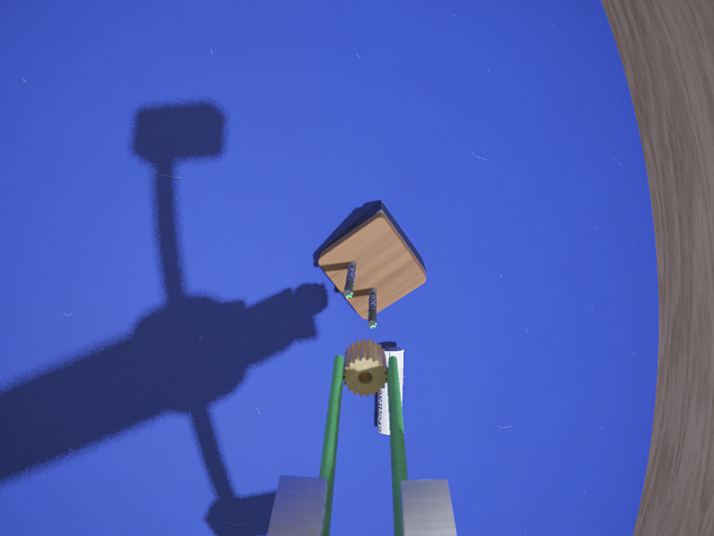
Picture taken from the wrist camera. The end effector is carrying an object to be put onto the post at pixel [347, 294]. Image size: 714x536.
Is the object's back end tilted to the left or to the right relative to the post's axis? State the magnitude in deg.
right, 2 degrees

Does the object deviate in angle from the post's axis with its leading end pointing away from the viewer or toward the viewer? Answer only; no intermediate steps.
away

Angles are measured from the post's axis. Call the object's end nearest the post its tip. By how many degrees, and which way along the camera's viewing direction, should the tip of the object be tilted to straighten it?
6° toward the camera

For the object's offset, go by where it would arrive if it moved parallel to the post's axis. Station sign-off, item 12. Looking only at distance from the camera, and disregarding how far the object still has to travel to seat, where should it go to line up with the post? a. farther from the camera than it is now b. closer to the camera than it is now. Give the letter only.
b

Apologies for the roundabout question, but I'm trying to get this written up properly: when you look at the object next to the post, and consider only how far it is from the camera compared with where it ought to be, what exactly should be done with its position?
Move it closer to the camera

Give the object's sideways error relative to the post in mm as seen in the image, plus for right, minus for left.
+12.1 mm

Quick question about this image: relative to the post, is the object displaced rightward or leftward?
It's displaced rightward.

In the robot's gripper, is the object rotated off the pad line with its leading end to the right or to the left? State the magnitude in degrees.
left, 1 degree
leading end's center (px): (365, 357)
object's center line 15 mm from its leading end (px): (365, 371)
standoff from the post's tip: 32.2 mm
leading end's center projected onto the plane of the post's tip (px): (366, 326)
